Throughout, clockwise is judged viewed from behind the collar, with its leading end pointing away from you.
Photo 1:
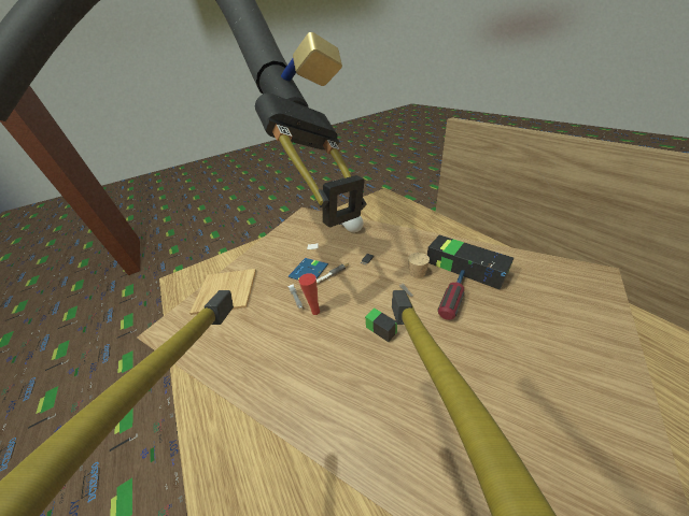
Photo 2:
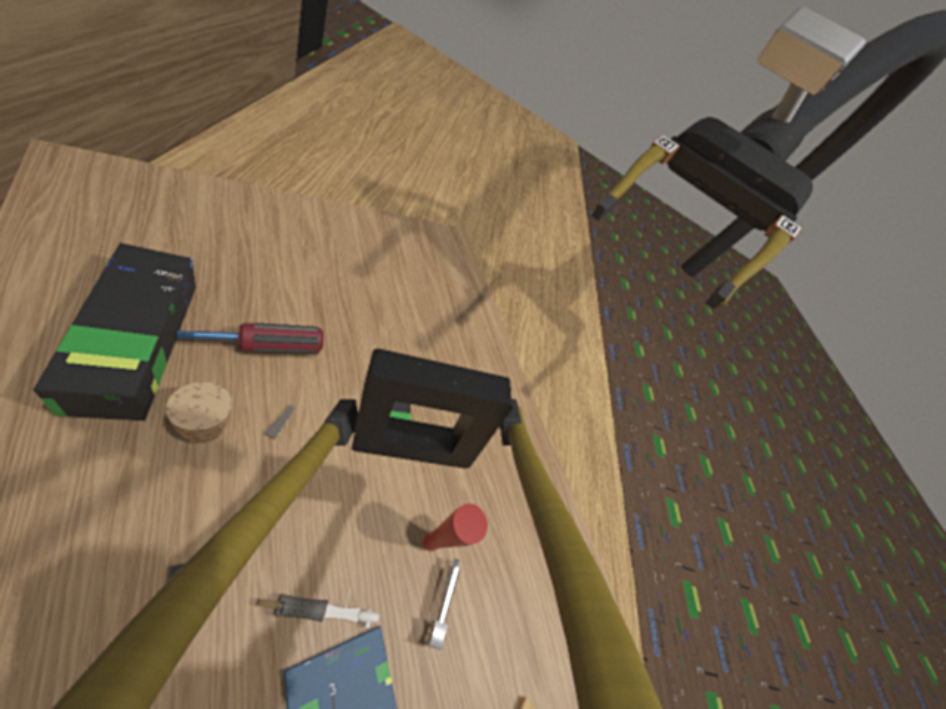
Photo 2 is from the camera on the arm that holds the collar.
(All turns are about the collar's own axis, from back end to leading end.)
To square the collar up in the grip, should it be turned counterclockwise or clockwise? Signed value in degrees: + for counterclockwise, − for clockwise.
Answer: 19
